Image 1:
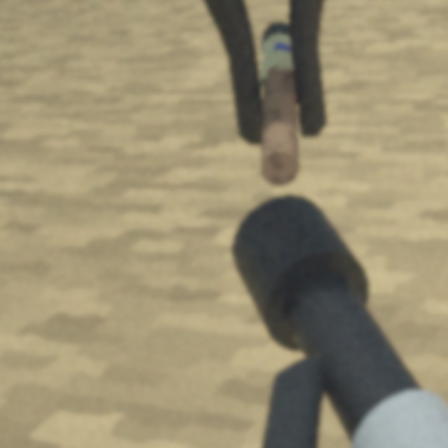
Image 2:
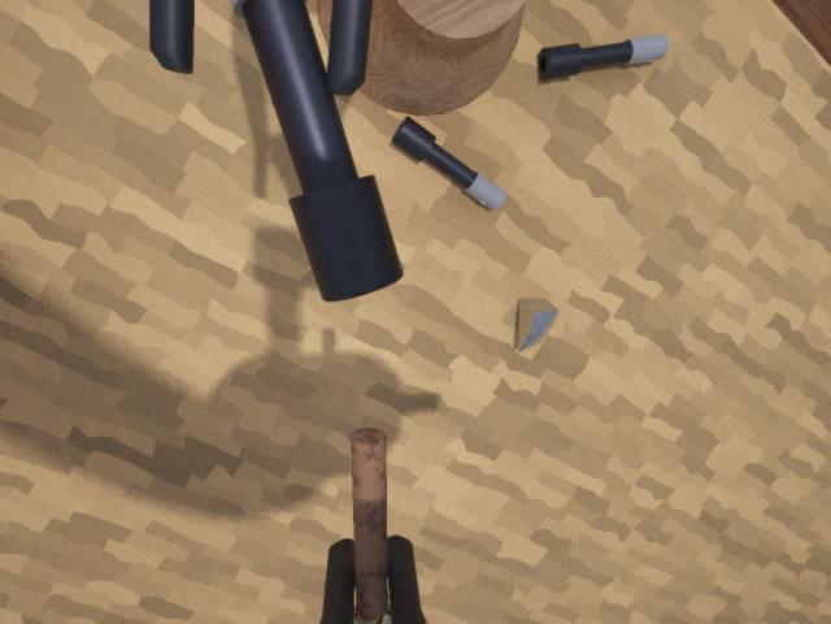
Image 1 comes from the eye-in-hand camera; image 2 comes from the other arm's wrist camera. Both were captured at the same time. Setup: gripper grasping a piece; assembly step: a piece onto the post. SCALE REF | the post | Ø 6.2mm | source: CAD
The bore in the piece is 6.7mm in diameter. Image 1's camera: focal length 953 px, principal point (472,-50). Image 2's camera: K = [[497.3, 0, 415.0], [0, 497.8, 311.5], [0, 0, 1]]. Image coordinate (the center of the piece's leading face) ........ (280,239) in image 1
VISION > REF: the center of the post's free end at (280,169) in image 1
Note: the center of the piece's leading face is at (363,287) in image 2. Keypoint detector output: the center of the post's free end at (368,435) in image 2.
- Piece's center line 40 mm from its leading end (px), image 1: (396,431)
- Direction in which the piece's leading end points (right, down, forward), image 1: [-0.46, -0.21, 0.86]
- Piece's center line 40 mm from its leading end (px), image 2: (275,13)
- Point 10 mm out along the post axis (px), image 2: (367,382)
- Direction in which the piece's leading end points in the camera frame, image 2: [0.28, 0.93, 0.24]
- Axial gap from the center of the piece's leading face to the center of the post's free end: 27 mm
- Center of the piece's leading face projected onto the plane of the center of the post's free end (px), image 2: (366,445)
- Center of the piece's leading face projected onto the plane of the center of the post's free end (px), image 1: (279,149)
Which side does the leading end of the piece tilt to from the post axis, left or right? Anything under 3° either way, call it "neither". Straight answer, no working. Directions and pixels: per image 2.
Right
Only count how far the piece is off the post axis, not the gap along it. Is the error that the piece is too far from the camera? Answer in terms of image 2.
No
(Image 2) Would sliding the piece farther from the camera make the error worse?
No
